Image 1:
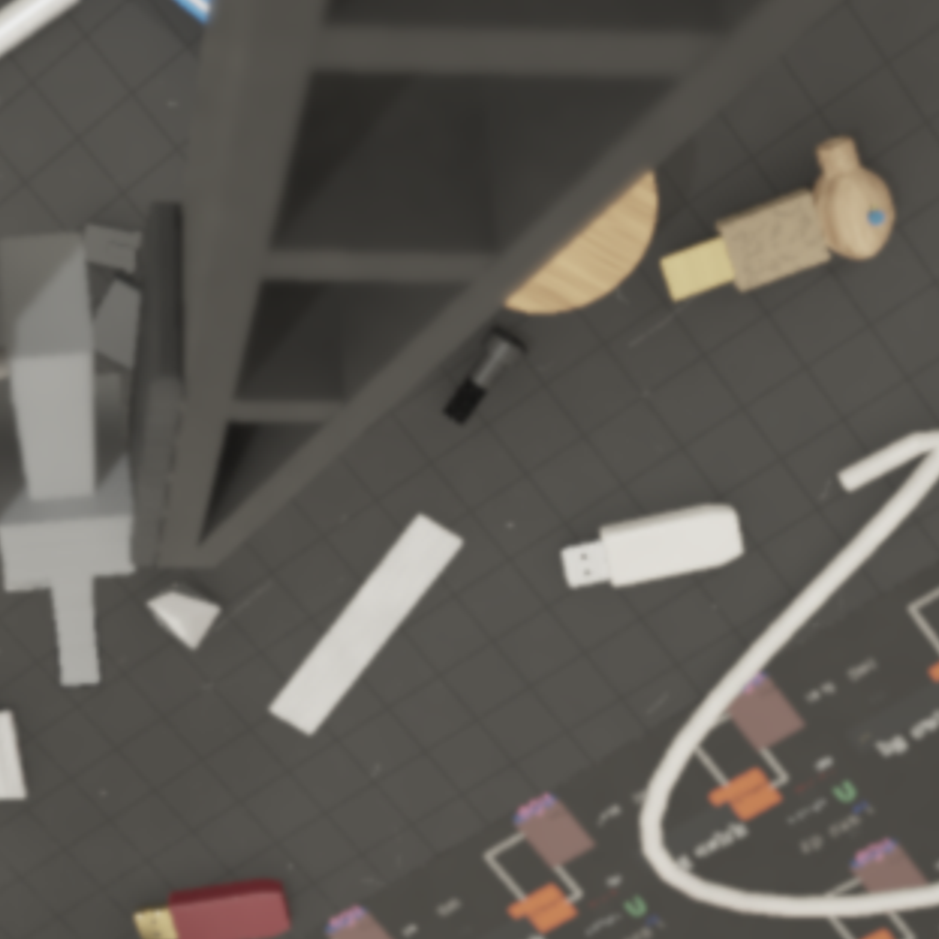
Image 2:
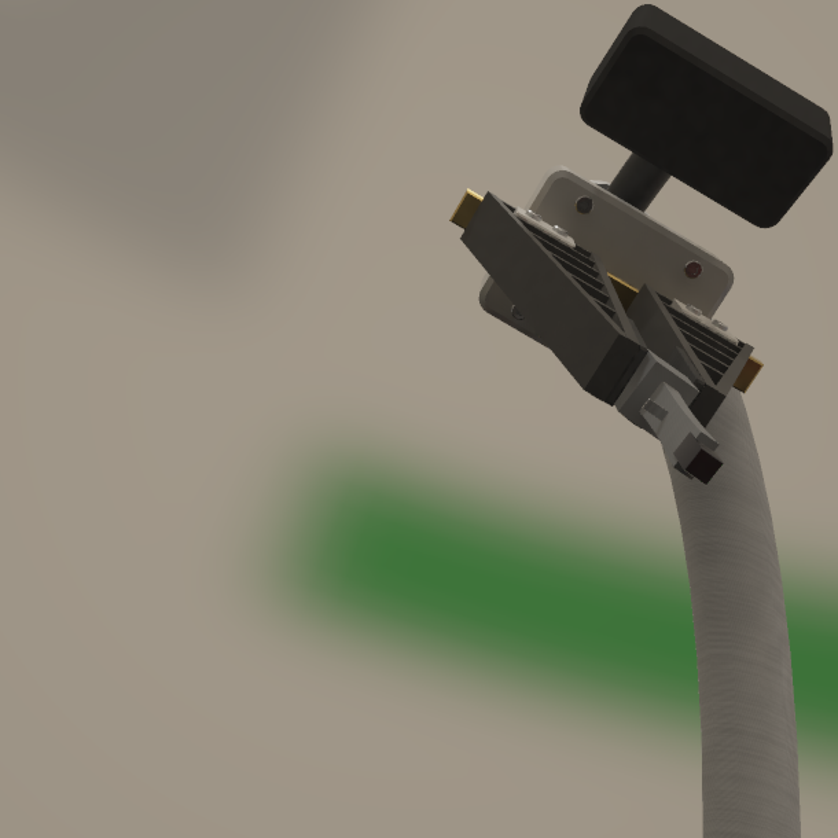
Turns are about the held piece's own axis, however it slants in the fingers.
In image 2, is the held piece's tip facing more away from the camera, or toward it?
toward

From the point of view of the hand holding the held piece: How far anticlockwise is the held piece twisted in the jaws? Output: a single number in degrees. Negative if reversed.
5

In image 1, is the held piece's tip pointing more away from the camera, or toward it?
away

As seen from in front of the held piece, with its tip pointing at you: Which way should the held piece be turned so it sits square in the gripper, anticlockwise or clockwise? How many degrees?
5° anticlockwise
